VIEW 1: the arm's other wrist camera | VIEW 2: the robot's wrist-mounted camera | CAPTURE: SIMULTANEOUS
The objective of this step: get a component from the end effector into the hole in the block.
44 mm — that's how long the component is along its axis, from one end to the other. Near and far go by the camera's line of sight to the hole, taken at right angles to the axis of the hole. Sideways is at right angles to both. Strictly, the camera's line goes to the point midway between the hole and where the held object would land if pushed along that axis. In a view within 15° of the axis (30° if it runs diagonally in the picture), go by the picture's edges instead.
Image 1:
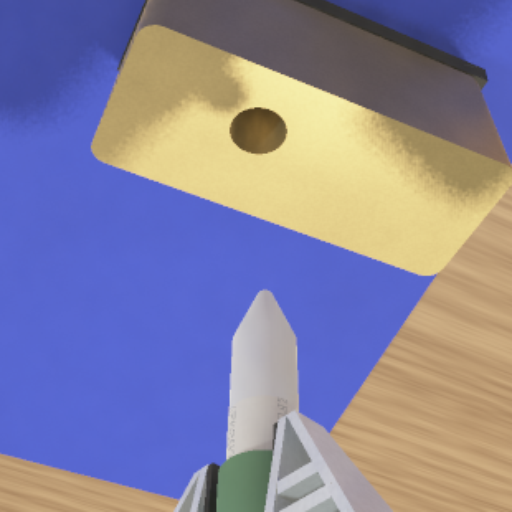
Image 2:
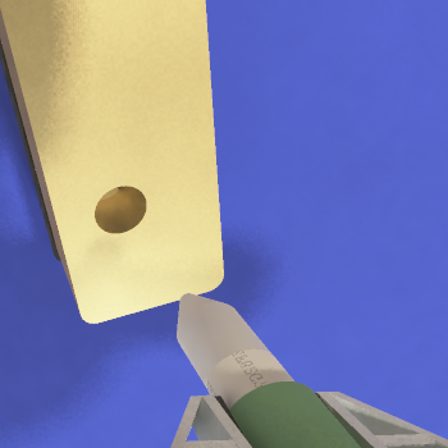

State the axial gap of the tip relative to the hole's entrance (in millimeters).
43.2

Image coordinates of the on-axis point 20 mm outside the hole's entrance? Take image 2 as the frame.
(145, 251)

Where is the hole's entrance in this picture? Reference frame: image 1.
(258, 131)

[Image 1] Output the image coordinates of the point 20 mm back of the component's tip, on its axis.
(264, 406)

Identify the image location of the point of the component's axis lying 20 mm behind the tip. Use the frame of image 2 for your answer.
(237, 370)

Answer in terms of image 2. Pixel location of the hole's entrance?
(120, 210)

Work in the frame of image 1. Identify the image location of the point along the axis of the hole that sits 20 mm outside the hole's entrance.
(254, 192)

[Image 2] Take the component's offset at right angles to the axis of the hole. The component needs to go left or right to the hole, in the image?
Left

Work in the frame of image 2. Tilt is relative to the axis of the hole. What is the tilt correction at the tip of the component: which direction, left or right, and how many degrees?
Right, 2°

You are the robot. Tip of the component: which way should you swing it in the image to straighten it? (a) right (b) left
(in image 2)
a

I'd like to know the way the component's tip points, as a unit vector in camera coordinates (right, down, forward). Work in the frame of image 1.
[-0.01, -0.55, 0.84]

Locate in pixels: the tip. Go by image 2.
(187, 299)

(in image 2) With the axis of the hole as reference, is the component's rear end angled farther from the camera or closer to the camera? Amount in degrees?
2° closer

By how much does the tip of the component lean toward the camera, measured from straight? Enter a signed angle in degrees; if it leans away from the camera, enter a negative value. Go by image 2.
-2°

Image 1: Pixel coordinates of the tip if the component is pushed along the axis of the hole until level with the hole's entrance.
(270, 139)

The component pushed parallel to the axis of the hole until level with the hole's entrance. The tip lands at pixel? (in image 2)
(122, 196)

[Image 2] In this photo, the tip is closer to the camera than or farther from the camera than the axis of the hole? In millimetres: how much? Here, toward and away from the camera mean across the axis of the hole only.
2.9 mm closer

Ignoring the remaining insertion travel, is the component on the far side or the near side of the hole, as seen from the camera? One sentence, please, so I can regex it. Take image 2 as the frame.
It is on the near side.

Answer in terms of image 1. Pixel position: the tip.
(264, 295)

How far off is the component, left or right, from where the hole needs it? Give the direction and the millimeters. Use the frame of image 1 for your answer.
2.8 mm right

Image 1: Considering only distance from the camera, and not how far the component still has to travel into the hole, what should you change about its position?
Move it closer to the camera

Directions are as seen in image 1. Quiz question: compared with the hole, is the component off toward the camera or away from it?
Away from it
